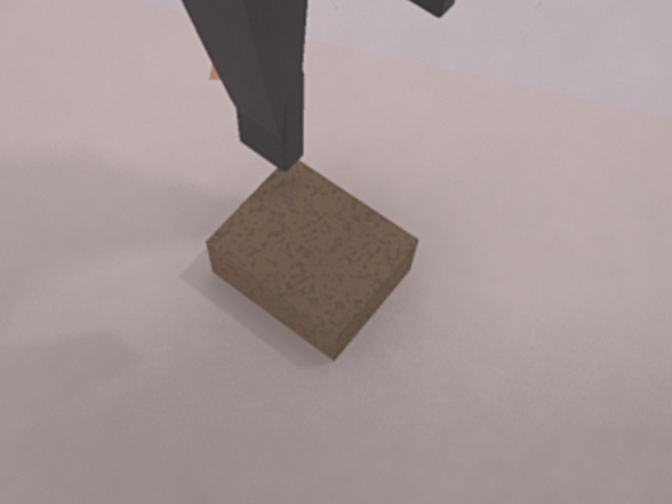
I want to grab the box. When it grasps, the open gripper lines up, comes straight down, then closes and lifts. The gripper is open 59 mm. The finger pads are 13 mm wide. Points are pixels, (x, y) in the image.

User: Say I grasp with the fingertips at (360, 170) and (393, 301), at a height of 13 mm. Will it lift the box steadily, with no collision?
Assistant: No.
